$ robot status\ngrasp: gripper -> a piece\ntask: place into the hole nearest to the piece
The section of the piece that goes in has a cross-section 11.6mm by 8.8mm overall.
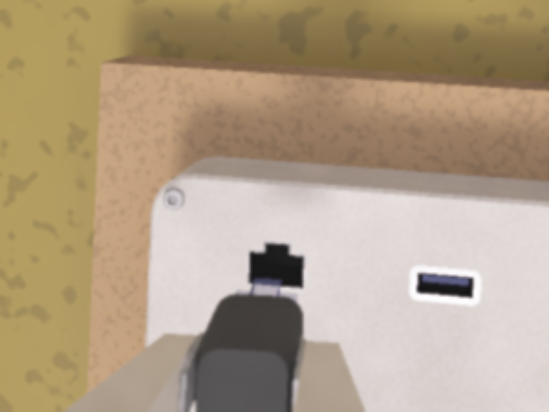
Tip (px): (266, 308)
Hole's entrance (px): (276, 269)
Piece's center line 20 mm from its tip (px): (255, 345)
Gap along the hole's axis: 26 mm
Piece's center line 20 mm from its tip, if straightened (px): (240, 350)
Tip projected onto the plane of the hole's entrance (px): (291, 266)
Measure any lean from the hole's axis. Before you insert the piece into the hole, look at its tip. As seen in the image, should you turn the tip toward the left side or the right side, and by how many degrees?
The right side, 7 degrees
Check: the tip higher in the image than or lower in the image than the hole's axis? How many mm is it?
1 mm higher
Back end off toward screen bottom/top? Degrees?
Toward screen top, 2°
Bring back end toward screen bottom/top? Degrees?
Toward screen bottom, 2°
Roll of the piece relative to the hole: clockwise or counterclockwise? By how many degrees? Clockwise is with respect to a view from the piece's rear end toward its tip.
0 deg
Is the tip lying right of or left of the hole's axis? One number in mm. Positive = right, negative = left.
3
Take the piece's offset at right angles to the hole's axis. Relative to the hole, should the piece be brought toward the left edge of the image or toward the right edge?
It should be brought toward the left edge.
